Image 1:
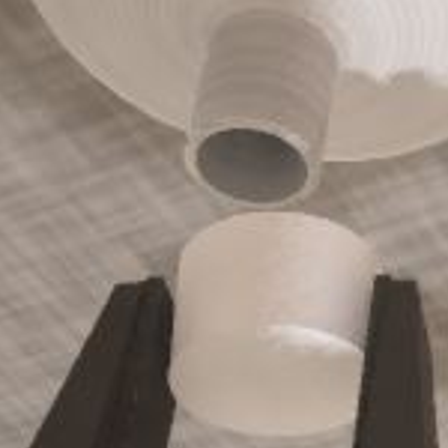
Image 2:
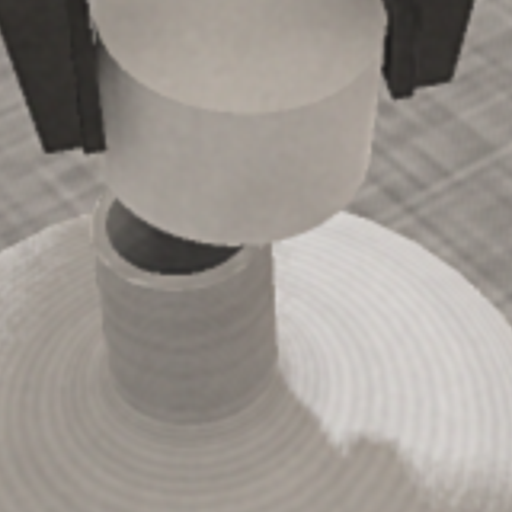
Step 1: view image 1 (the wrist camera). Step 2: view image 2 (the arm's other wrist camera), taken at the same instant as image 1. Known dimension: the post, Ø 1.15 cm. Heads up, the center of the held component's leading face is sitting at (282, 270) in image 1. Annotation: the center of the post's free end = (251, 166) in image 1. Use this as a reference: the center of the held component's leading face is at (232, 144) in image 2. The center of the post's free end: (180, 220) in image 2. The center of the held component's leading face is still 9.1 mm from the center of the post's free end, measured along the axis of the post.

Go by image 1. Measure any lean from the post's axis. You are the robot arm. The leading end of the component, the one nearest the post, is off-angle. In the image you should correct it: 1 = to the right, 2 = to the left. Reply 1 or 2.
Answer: 1
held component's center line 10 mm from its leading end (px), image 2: (240, 24)
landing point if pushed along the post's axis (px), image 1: (296, 190)
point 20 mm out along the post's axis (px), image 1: (214, 354)
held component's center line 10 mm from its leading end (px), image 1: (277, 369)
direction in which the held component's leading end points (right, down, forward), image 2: [-0.09, 0.69, 0.72]
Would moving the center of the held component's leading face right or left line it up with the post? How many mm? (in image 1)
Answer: left, 4.0 mm
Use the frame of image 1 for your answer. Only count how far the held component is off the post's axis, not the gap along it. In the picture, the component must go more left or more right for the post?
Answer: More left
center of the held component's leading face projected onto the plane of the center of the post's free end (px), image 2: (239, 245)
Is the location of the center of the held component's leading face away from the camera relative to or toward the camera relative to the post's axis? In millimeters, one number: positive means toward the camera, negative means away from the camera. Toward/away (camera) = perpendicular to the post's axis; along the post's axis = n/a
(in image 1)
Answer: -1.9
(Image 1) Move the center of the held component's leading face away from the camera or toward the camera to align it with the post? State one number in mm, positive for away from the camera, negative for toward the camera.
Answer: -1.9
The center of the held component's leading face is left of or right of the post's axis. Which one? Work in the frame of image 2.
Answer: right
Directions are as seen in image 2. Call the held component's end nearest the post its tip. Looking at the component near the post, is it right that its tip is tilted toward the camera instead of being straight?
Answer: No
